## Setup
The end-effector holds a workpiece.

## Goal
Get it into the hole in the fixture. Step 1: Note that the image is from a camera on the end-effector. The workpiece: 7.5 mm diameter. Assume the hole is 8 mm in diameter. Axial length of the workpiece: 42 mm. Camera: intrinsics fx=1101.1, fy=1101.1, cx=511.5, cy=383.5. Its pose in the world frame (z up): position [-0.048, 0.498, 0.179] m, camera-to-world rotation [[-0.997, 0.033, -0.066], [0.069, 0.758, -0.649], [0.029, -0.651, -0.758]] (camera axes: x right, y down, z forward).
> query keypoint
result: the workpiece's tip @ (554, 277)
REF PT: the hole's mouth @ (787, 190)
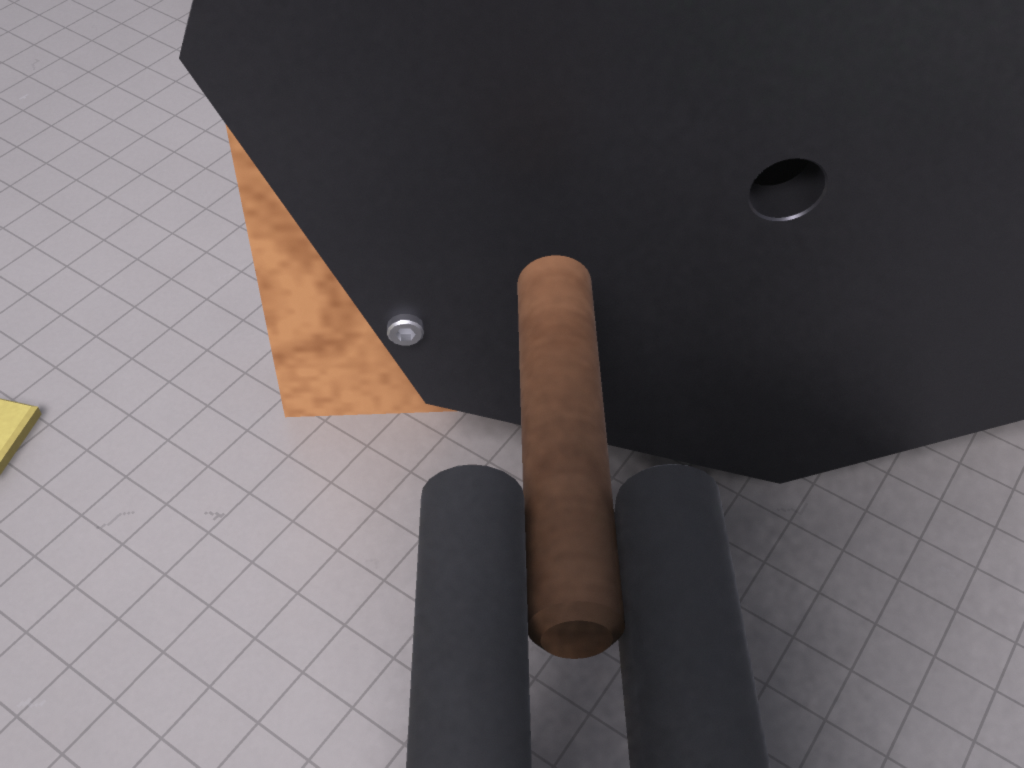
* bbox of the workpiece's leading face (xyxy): [527, 257, 580, 297]
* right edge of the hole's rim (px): (825, 180)
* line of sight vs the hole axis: 43°
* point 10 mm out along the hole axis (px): (810, 254)
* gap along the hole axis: 8.5 mm
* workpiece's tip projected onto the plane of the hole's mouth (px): (546, 222)
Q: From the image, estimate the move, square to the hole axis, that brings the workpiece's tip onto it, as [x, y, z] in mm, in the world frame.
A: [-25.5, 0.0, 3.7]
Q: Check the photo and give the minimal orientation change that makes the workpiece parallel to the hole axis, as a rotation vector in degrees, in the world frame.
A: [-4, 0, 3]
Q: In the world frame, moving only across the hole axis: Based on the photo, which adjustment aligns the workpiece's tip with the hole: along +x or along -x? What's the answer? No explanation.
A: -x
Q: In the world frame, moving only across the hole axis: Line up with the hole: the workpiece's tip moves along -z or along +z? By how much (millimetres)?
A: 3.7 mm +z
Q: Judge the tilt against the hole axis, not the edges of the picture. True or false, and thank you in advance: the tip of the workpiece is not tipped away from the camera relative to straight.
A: False
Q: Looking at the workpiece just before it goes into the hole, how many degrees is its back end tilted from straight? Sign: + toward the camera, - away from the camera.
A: +4°
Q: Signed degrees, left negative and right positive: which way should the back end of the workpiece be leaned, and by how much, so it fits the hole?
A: +2°
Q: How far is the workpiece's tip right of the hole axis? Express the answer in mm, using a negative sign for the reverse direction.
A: -25.4
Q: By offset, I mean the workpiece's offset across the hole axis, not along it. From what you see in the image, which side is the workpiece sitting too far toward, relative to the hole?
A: The left
